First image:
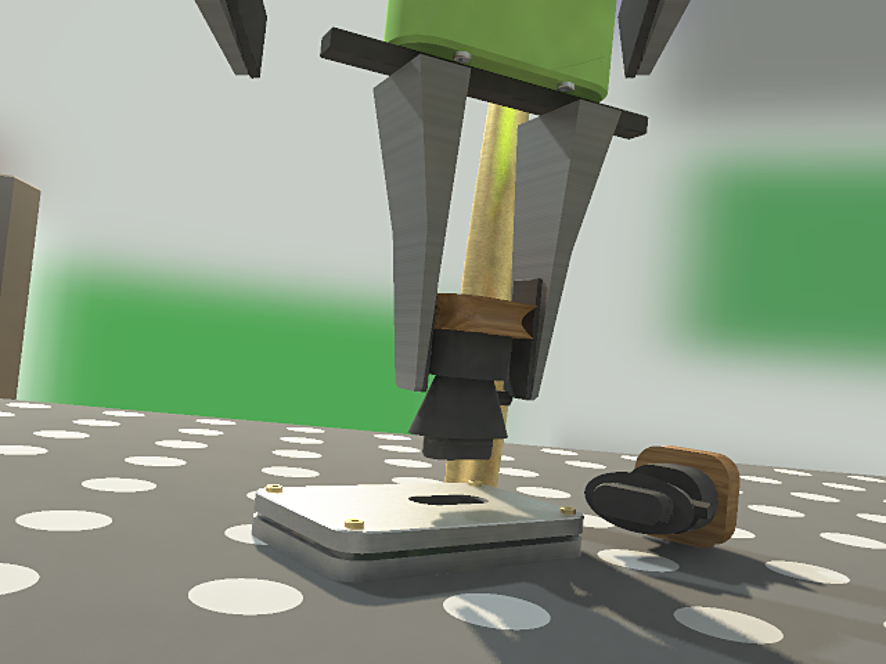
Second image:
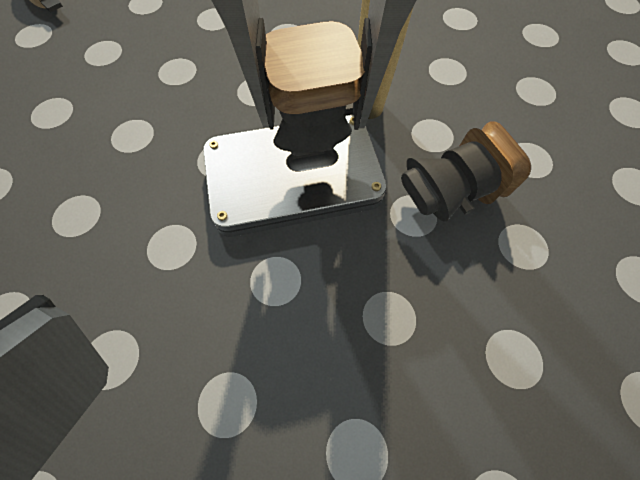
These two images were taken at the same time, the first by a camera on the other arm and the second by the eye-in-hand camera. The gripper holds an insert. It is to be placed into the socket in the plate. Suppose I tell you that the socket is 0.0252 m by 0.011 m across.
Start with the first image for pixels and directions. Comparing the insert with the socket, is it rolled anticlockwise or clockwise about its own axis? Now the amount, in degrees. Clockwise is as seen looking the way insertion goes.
1° anticlockwise

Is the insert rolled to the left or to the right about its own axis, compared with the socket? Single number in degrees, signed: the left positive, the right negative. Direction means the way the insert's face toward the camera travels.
-1

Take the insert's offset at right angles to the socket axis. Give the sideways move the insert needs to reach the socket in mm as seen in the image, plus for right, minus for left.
-1 mm

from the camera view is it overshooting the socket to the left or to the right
to the right

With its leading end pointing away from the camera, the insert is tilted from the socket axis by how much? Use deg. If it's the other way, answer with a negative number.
0

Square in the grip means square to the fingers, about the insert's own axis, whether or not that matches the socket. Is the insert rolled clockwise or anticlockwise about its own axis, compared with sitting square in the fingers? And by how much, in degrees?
13° anticlockwise

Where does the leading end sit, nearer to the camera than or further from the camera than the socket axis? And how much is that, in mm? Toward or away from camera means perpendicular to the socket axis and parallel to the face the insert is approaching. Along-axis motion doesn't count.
2 mm nearer

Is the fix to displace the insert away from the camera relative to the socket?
Yes
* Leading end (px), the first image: (457, 457)
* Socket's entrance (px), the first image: (449, 499)
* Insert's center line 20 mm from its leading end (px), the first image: (464, 388)
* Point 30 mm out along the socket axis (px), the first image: (459, 396)
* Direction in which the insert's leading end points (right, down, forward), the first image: [-0.10, 0.99, -0.03]
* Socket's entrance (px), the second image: (312, 158)
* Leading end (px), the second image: (312, 145)
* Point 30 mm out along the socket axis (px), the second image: (312, 113)
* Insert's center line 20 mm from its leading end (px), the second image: (312, 112)
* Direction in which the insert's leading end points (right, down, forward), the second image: [0.00, 0.41, 0.91]
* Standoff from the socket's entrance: 13 mm
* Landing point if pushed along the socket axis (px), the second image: (312, 162)
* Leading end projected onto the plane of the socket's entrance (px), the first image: (452, 501)
